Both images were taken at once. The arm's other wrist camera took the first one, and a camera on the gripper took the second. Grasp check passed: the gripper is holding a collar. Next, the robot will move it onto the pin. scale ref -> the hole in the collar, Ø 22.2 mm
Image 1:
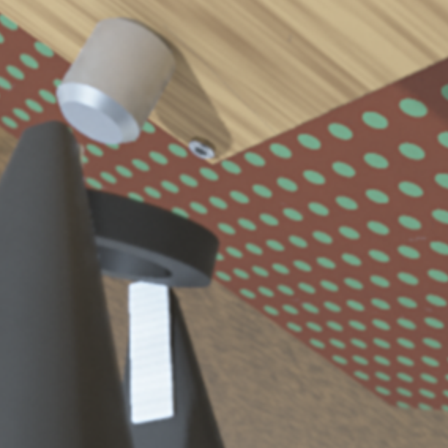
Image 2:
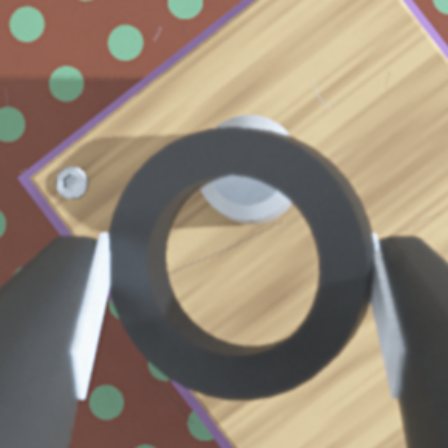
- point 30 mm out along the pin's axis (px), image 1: (1, 275)
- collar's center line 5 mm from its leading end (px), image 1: (103, 249)
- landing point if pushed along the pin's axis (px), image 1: (158, 132)
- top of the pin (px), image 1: (91, 122)
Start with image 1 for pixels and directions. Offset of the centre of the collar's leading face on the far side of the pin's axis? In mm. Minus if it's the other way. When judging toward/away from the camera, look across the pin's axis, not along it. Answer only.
-10
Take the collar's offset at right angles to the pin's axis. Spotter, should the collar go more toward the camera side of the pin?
No
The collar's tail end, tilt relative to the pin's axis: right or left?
right
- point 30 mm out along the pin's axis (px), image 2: (232, 135)
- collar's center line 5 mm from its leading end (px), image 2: (233, 265)
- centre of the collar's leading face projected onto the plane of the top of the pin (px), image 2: (252, 262)
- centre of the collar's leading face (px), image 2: (246, 261)
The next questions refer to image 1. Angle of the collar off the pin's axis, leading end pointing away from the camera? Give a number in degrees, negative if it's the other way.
-7
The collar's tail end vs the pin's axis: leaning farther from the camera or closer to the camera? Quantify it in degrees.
farther, 7°
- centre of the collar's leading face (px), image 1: (110, 218)
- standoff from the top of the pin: 16 mm
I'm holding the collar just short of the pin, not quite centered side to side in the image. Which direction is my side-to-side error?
Rightward.
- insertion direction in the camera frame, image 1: [0.46, -0.83, 0.31]
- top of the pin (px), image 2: (247, 165)
